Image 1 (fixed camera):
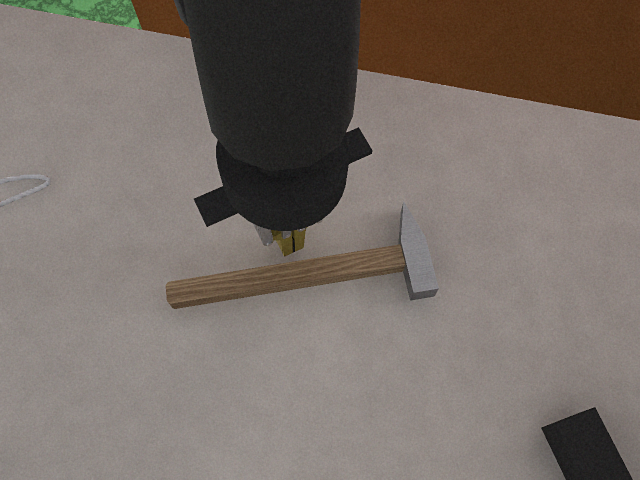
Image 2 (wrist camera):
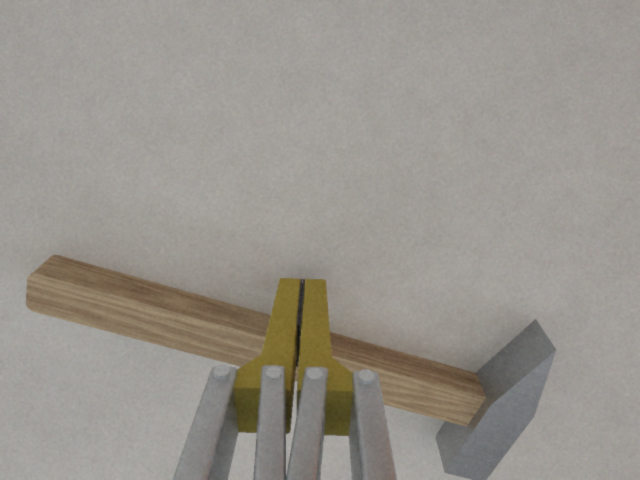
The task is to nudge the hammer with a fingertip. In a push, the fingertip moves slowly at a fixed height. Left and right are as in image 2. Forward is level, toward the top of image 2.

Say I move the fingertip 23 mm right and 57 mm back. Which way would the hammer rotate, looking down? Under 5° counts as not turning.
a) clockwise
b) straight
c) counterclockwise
c

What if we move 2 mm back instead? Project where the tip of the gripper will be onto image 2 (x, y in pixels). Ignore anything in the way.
[302, 302]

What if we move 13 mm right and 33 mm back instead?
[334, 362]

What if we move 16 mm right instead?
[341, 299]

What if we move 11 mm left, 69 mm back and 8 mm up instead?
[279, 435]
